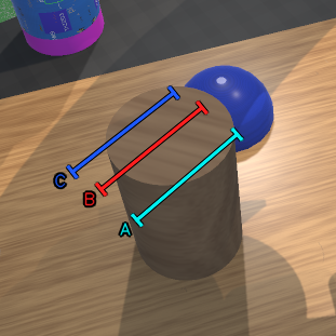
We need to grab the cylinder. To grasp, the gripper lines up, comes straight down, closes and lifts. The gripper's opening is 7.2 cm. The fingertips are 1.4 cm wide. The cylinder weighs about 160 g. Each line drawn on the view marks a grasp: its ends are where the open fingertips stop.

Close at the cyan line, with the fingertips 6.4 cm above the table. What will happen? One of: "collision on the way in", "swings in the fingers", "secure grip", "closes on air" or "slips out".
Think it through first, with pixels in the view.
Open fingertips: (136, 220) and (237, 134)
Way in: clear.
The fingers overlap it by 2.7 cm from their tips.
Width at the pads: 6.1 cm
Once gripped, the pads press on it head-on.
Weight: about 160 g
Center of mass: (180, 188), 0.9 cm horizontally from the middle of where it's gripped
The pads can hold that.
Answer: secure grip
